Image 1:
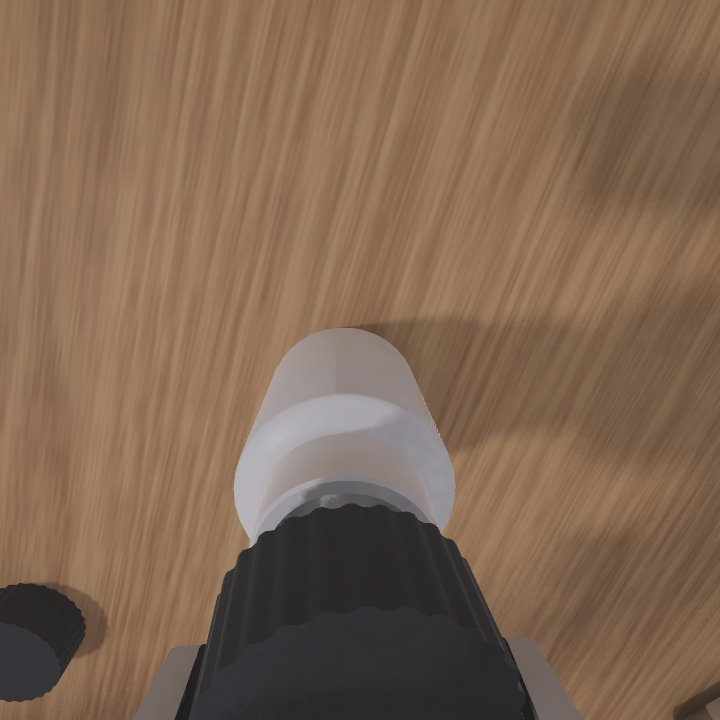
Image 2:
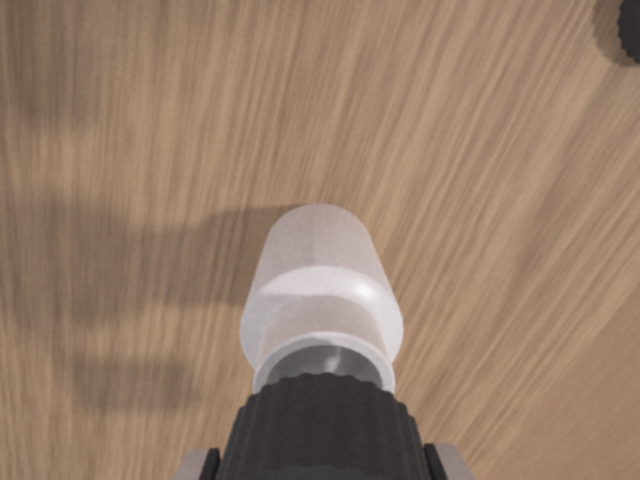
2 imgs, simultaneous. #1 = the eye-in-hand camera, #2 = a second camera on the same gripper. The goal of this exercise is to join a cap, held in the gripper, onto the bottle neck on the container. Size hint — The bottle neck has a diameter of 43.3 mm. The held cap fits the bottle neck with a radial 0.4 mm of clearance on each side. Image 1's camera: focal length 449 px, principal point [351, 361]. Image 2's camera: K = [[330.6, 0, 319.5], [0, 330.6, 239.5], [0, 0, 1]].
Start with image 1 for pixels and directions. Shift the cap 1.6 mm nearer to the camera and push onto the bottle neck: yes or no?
No. That move goes the wrong way. Swing the cap's tail end 4° to the left, pivoting on its leading end. Shift the cap 1.6 mm further from the camera. Then push it straight on.
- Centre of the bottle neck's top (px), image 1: [346, 562]
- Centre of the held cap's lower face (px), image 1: [348, 613]
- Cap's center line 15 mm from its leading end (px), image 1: [356, 694]
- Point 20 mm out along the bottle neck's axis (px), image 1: [347, 644]
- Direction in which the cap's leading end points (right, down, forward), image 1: [-0.09, -0.32, 0.94]
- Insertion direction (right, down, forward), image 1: [-0.02, -0.31, 0.95]
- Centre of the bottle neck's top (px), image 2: [324, 391]
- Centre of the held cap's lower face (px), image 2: [325, 442]
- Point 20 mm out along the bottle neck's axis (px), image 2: [326, 457]
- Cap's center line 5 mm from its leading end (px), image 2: [324, 461]
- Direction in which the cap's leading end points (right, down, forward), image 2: [0.05, -0.40, 0.92]
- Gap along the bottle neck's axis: 14.9 mm
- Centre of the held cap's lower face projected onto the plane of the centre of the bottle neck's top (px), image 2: [323, 395]
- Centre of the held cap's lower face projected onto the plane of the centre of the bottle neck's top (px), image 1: [347, 555]
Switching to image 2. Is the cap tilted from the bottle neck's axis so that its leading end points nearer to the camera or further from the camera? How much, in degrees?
0°
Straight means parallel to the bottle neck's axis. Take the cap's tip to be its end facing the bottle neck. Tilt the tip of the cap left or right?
Left
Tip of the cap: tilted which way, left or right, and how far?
4° to the right
